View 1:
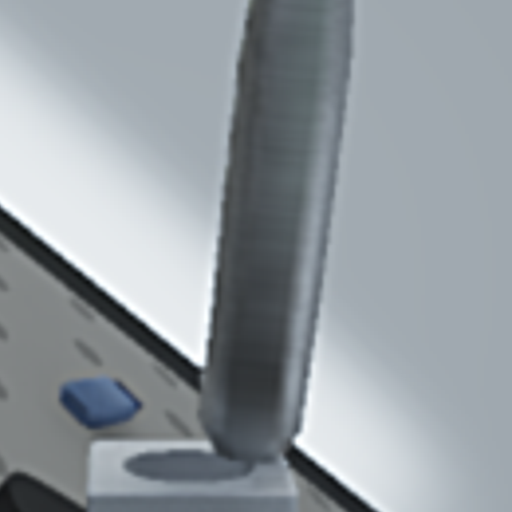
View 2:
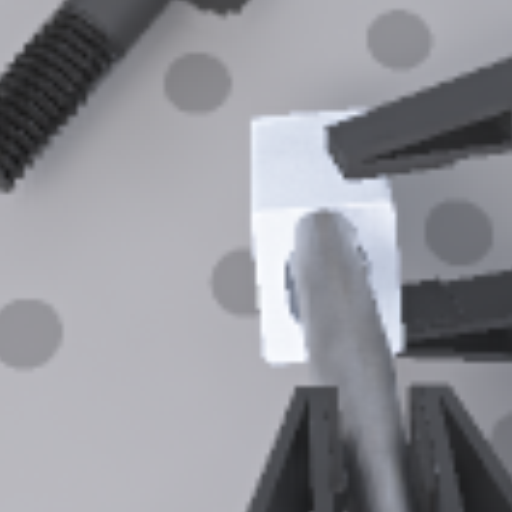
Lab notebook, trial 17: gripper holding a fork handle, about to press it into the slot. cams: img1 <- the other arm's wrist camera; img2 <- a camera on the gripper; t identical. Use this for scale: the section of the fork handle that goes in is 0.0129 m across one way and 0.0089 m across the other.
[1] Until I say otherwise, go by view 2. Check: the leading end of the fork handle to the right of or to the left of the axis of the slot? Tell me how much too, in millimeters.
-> 0 mm
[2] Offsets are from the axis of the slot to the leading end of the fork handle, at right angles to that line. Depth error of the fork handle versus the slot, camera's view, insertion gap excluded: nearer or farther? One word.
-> nearer
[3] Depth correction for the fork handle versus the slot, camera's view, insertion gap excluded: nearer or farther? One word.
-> farther
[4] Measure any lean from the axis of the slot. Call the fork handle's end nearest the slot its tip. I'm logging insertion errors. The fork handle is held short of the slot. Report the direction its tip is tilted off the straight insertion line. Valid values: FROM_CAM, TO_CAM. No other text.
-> FROM_CAM
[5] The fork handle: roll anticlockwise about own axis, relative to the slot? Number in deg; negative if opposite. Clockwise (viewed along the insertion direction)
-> -4
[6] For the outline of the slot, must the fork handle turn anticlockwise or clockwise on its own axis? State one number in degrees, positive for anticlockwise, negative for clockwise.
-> 4
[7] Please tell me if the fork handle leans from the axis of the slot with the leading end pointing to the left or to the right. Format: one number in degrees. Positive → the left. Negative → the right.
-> 2
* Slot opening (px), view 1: [188, 465]
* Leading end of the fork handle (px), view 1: [246, 454]
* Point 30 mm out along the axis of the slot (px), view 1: [190, 219]
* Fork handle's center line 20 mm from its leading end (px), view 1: [265, 294]
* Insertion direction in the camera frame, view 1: [0.00, 0.99, 0.17]
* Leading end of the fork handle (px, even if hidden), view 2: [321, 243]
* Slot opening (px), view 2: [328, 285]
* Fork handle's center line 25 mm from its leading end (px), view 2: [337, 310]
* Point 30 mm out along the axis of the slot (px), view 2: [340, 393]
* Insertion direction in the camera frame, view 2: [-0.02, -0.30, 0.95]
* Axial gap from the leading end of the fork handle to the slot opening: 1 mm
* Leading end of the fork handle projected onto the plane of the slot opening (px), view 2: [321, 240]
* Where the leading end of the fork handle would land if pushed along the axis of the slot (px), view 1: [245, 463]
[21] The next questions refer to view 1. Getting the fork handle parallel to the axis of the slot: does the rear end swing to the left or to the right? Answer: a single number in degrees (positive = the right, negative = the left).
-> -6
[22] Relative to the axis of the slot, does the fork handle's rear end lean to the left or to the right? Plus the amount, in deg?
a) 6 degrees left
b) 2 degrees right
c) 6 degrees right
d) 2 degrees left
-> c
